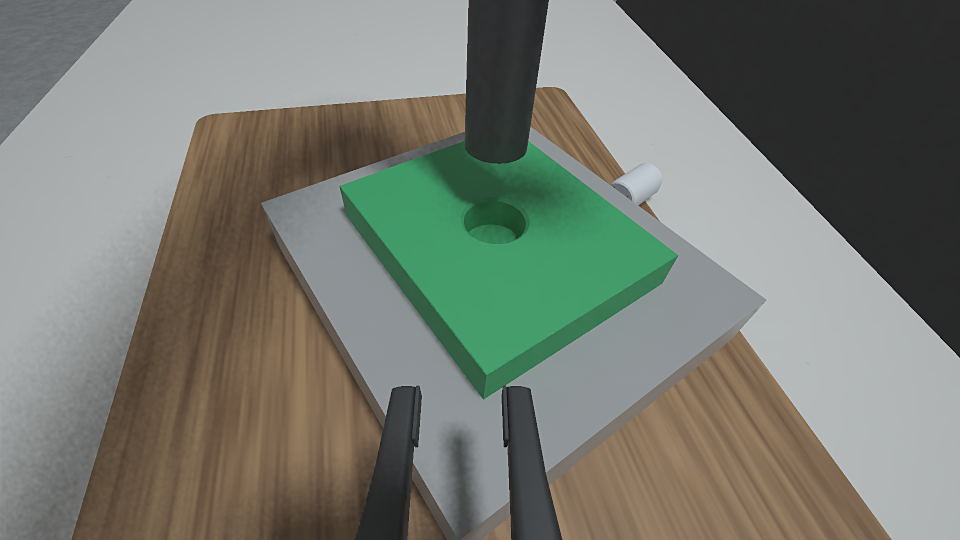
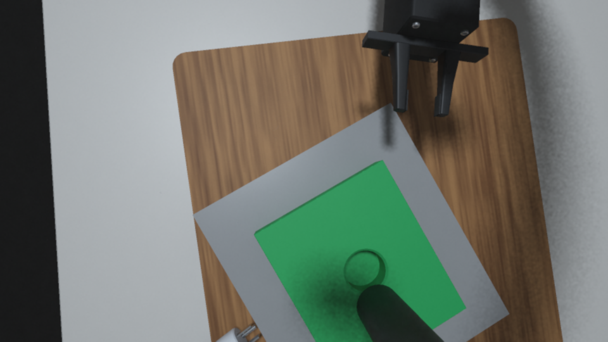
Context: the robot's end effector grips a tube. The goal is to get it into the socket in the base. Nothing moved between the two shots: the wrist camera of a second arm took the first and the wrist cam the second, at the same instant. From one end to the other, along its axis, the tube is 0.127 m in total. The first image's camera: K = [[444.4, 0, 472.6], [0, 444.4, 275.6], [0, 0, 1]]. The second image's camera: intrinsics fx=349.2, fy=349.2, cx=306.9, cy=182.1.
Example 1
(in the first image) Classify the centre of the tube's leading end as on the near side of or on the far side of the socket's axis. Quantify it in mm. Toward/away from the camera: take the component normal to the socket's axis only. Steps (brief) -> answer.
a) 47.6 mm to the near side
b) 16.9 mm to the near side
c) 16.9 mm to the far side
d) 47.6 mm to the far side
The first image: tip at (495, 145), socket at (495, 219)
The second image: tip at (378, 306), socket at (366, 271)
Let g be the gap along the axis, d the offset away from the first image's camera, and s the offset to the right in the first image
s ≈ -3.3 mm
In the first image it looks 37.6 mm out along the axis: 0.74 g + 0.67 d + 0.01 s = 37.6
In the second image it looks 12.4 mm across the axis (down is positive): 0.84 d + 0.55 s = 12.4
Solving: g = 35.5 mm, d = 16.9 mm
Answer: c
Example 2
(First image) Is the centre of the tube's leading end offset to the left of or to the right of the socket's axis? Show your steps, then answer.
Tip at (495, 145), socket at (495, 219)
Gap along the axis ≈ 35.3 mm
Pushed straight in, it lands at (491, 198)
Its miss has a component of 5.9 px left
Scale that way ≈ 1.77 px/mm
Offset = 5.9 / 1.77 = 3.3 mm
Answer: Left
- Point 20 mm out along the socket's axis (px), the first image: (498, 190)
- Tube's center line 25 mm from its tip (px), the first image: (499, 99)
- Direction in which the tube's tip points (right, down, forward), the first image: [-0.04, 0.67, 0.74]
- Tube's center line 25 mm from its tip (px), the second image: (388, 320)
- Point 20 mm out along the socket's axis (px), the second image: (372, 277)
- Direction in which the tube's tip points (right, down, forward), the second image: [-0.08, -0.02, 1.00]
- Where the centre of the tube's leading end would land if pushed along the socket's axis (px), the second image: (366, 292)
